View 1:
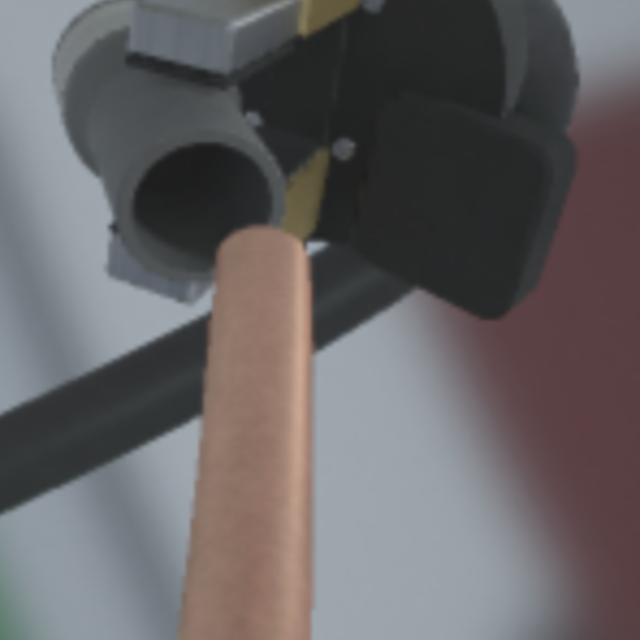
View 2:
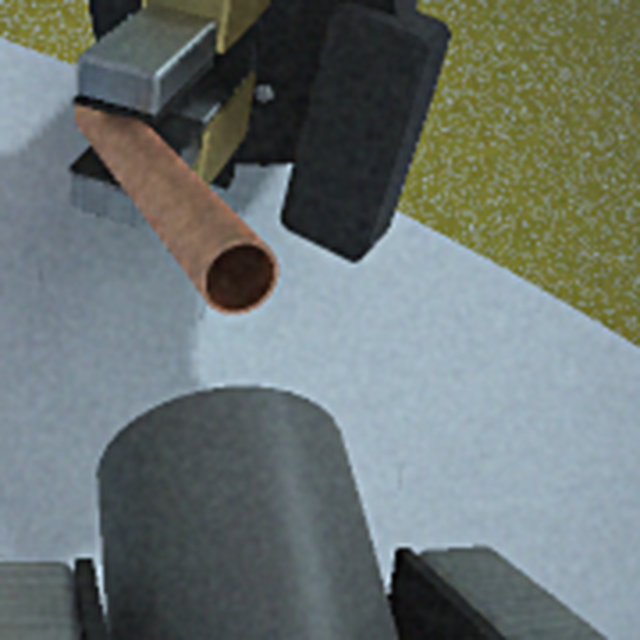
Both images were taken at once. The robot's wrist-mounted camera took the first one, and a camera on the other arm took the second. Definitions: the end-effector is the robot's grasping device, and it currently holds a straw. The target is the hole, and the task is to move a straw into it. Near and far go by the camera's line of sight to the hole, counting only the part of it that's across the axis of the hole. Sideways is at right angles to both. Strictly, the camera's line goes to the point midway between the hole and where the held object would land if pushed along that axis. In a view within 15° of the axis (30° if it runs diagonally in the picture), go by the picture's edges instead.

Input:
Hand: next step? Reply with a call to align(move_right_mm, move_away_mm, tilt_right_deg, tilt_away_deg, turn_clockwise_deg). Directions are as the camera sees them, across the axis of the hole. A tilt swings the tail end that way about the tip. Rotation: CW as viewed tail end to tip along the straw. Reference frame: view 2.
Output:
align(-6.7, -3.1, 13, -11, 0)
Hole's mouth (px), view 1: (202, 209)
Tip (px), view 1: (262, 266)
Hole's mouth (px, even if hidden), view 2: (221, 468)
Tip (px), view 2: (240, 277)
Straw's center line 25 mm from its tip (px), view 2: (179, 205)
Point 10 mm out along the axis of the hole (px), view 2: (207, 392)
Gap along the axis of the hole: 30 mm
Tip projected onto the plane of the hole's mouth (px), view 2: (290, 471)
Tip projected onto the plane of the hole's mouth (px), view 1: (204, 160)
